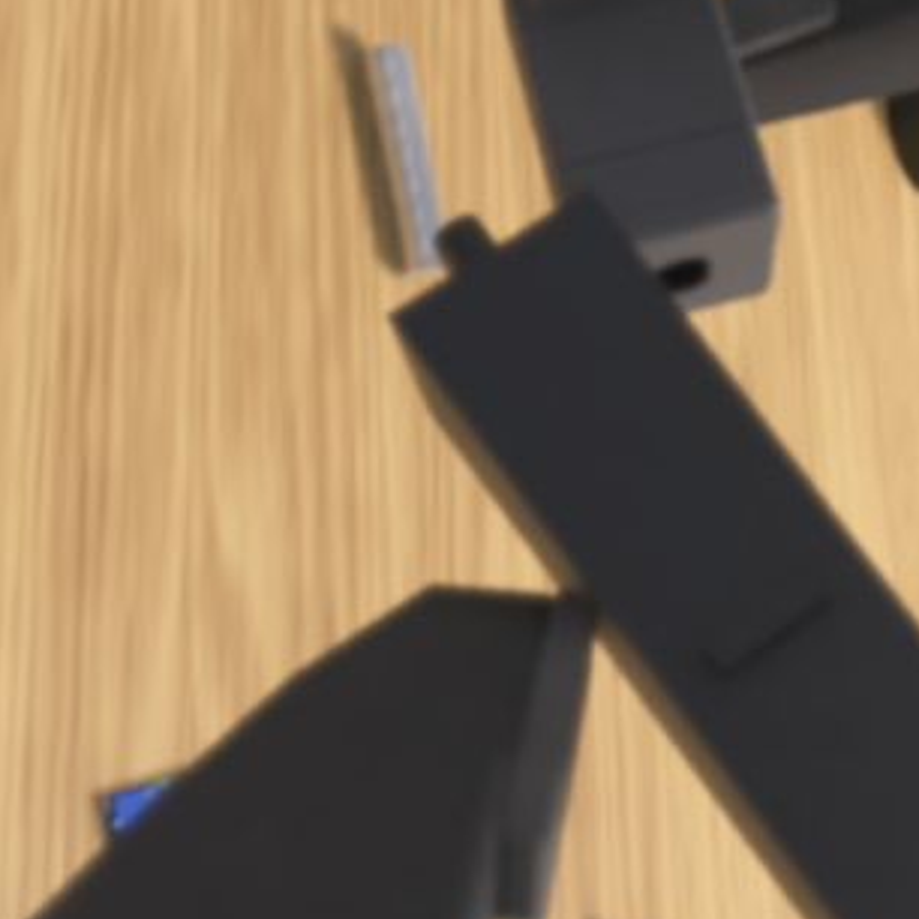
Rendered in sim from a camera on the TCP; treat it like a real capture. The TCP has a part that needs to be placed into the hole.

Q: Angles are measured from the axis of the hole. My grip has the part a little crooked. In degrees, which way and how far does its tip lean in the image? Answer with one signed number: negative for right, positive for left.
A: 20.5°
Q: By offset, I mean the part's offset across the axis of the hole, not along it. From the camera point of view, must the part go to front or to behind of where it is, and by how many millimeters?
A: To behind, 17.7 mm
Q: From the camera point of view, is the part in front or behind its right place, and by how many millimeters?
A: In front, 17.7 mm
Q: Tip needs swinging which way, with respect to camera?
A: Toward the camera.
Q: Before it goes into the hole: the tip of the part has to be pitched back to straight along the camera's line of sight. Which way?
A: Toward the lens
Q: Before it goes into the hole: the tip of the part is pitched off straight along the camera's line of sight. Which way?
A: Away from the lens
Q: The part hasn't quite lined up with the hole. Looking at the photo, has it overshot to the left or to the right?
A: It has overshot to the left.
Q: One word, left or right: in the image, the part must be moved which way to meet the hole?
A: right
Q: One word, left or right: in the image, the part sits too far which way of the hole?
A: left
